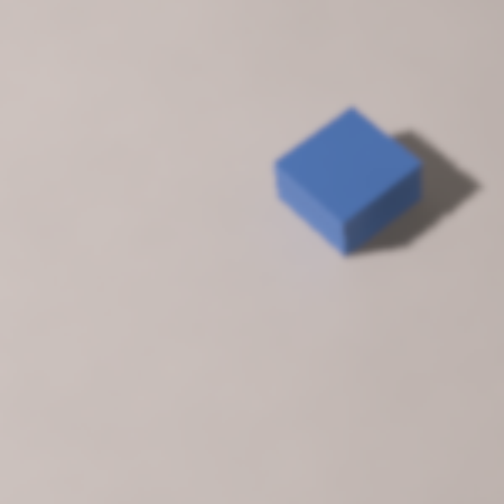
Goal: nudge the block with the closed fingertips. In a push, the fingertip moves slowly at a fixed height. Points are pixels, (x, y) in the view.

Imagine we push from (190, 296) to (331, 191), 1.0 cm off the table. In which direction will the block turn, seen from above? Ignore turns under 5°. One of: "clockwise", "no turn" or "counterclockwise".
no turn
